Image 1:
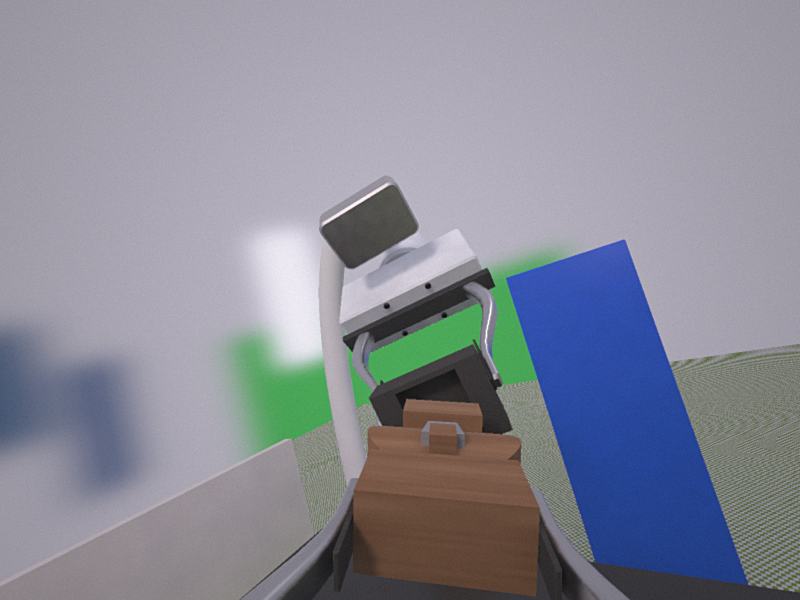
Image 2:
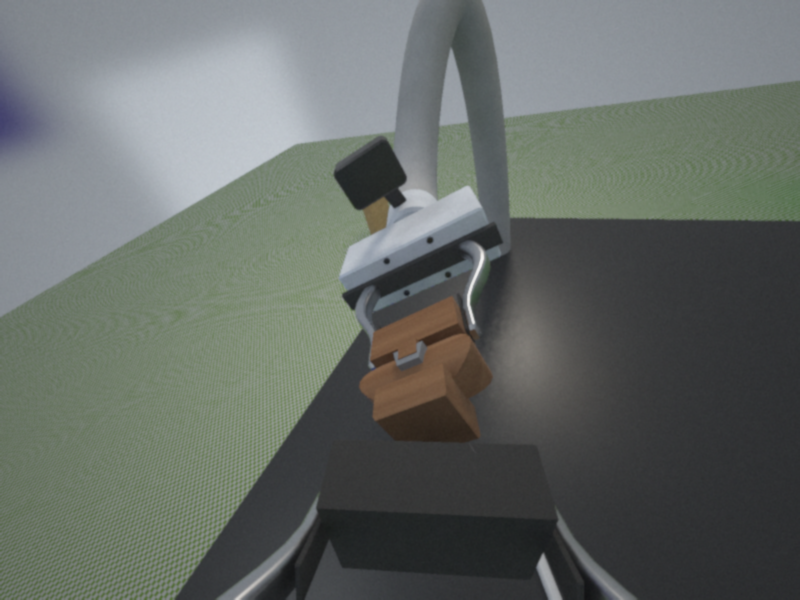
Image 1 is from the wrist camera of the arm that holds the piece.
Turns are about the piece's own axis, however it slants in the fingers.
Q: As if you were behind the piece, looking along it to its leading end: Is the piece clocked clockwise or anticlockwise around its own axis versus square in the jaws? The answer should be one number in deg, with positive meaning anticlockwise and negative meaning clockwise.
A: -2.2
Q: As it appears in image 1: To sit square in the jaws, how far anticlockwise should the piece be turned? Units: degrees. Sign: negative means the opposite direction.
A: +2.2
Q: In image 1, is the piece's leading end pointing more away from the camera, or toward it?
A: Away
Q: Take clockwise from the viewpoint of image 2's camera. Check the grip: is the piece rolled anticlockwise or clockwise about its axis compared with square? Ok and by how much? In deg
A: Anticlockwise, 2.2°
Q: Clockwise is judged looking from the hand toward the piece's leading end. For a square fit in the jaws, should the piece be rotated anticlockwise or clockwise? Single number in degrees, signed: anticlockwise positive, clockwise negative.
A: +2.2
